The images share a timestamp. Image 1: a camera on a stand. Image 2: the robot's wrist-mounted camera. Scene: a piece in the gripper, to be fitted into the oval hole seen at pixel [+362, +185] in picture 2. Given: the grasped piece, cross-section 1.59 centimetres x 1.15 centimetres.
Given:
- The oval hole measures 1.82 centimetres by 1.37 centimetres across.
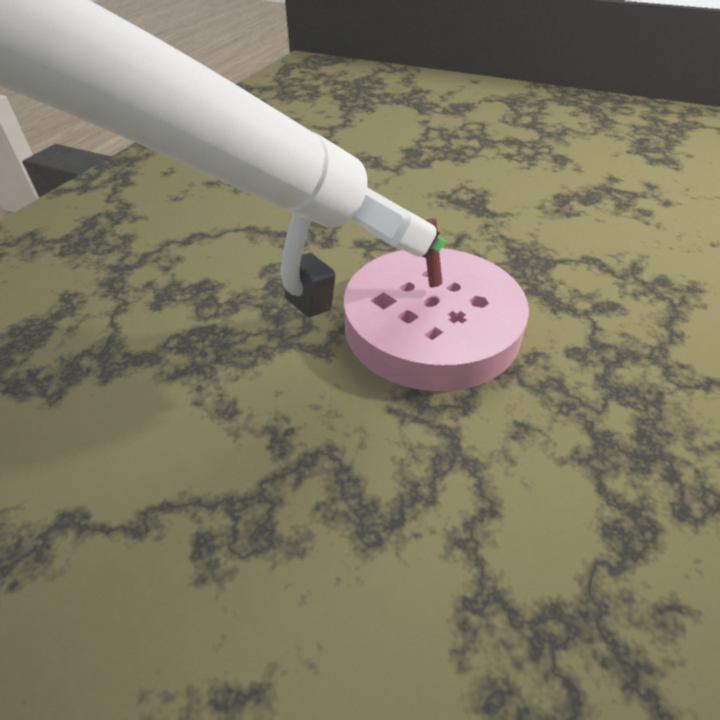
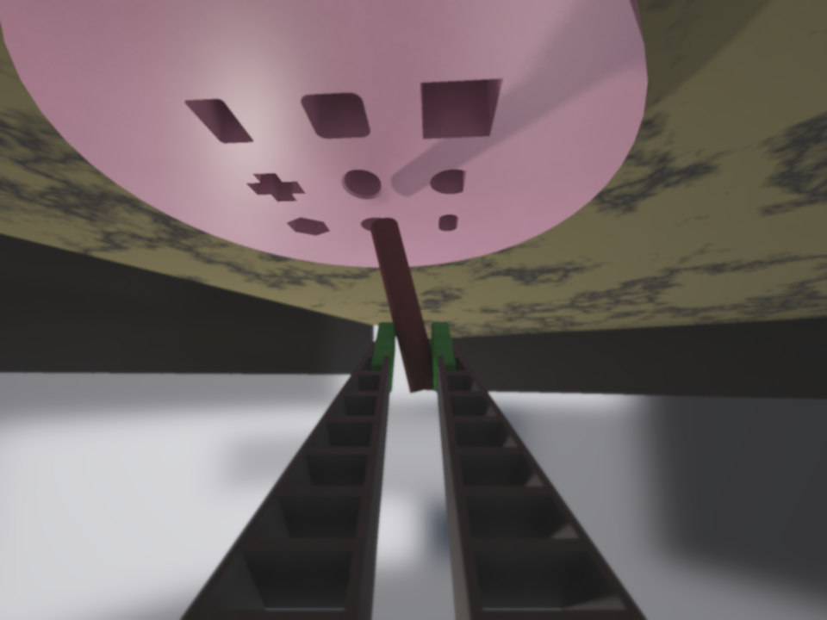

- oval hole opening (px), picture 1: [431, 301]
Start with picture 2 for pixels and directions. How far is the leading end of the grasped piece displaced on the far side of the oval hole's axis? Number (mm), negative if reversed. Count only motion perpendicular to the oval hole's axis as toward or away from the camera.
11
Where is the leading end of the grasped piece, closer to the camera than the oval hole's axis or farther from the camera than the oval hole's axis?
farther
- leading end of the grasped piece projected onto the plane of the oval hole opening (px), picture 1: [434, 293]
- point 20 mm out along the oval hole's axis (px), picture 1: [433, 285]
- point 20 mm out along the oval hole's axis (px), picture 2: [361, 235]
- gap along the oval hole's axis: 11 mm
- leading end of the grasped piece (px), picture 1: [435, 284]
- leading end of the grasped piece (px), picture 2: [384, 227]
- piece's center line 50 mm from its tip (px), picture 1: [430, 237]
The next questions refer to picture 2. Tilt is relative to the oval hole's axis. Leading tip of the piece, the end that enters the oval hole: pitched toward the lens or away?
Away
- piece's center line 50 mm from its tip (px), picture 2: [414, 348]
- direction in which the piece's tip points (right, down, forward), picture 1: [0.18, 0.81, 0.57]
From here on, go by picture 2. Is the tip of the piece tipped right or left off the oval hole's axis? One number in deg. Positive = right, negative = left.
-14
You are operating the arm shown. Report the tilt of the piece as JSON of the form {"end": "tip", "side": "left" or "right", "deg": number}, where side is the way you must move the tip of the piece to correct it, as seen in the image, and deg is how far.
{"end": "tip", "side": "right", "deg": 14}
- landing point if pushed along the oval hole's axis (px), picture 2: [384, 201]
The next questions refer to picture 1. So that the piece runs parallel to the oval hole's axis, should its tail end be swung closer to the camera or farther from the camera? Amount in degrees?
closer, 9 deg
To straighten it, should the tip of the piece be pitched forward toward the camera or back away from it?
The tip should be pitched back away from the camera.
